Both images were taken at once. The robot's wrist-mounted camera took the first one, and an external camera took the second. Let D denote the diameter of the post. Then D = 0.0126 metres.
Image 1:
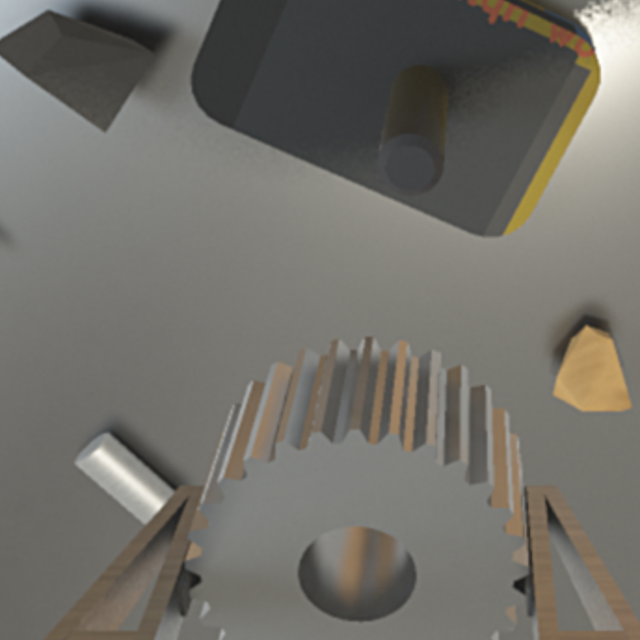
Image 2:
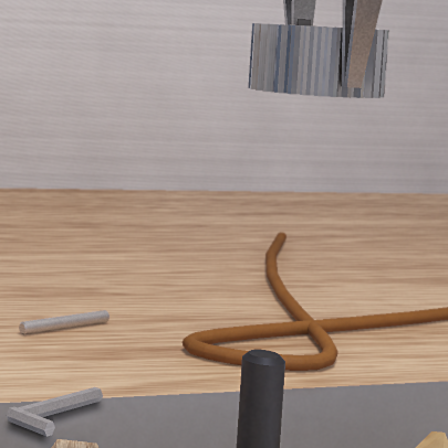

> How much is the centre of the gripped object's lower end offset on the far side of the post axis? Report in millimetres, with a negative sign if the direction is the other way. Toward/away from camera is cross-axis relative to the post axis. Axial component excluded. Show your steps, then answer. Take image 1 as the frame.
Image 1: leading end at [370, 469], post at [409, 168]
Image 2: leading end at [315, 92], post at [264, 353]
Let g be the gap along the axis, d the offset away from image 1's camera, and s the offset to the right in image 1
s ≈ -0.1 mm
In image 1 it looks 38.5 mm out along the axis: 0.37 g + 0.93 d = 38.5
In image 2 it looks 77.0 mm out along the axis: 0.97 g + 0.05 d + 0.25 s = 77.0
Solving: g = 78.9 mm, d = 10.0 mm
Answer: +10.0
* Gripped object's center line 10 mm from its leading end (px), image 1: [364, 520]
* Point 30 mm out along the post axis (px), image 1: [401, 236]
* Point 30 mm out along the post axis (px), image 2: [270, 254]
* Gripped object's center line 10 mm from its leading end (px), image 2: [317, 58]
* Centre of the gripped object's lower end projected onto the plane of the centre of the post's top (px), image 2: [297, 356]
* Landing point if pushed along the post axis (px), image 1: [403, 215]
